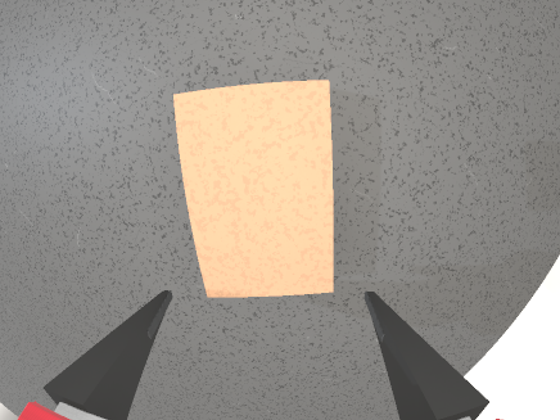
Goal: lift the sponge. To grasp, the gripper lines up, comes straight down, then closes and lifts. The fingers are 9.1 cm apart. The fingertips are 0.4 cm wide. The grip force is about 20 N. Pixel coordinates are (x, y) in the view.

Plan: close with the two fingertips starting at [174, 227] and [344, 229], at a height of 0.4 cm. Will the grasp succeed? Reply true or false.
true
